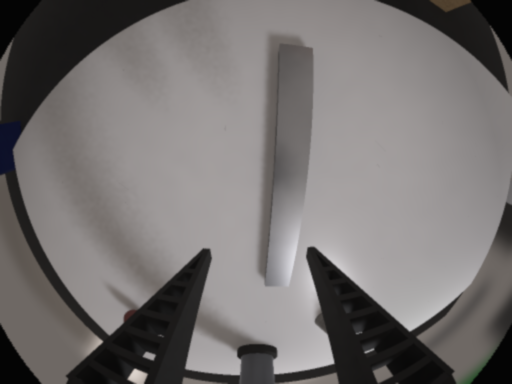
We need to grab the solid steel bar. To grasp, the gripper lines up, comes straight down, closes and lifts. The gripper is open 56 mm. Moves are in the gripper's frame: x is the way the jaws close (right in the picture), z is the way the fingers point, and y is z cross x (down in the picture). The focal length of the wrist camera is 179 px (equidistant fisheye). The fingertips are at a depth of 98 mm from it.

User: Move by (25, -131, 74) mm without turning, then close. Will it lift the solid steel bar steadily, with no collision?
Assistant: No
